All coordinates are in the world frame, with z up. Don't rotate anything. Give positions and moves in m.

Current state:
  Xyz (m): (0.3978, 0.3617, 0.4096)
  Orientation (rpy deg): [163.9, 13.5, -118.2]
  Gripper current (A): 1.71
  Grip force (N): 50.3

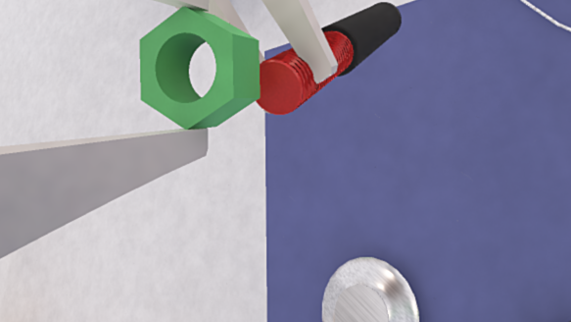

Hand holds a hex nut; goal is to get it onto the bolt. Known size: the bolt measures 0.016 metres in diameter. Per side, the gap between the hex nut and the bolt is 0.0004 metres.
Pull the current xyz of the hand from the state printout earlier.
(0.3978, 0.3617, 0.4096)
